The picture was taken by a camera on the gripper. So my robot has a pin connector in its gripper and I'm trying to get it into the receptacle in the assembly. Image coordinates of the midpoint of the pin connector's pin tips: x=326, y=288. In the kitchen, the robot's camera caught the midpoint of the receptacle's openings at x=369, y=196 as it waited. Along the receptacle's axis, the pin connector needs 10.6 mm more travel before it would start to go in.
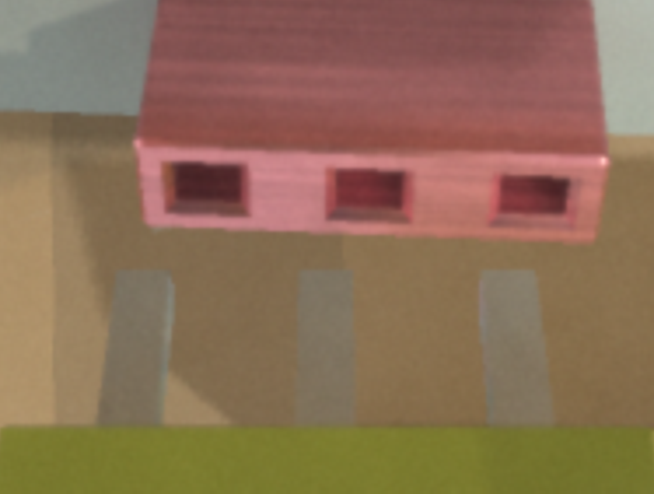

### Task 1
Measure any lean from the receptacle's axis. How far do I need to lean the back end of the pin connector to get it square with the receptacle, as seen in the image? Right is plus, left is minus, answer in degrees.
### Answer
-2°

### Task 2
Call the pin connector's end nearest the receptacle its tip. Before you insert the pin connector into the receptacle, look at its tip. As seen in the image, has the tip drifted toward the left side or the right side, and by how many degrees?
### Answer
The left side, 2 degrees

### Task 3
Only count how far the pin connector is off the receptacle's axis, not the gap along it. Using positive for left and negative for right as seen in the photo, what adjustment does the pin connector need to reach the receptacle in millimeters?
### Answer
-2.8 mm

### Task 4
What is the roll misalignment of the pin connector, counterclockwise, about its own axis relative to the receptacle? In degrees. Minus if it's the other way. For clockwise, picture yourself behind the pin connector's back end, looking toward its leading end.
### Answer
0
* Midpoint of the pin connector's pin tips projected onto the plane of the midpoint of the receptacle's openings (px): x=332, y=155

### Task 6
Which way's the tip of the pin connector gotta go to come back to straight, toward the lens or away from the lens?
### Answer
Toward

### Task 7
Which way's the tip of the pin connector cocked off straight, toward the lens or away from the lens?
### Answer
Away
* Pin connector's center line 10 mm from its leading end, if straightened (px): x=318, y=435

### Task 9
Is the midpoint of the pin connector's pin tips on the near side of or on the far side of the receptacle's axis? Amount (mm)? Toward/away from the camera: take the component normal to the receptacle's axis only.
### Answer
4.5 mm to the near side

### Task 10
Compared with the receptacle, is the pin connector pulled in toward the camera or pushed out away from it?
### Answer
Pulled in
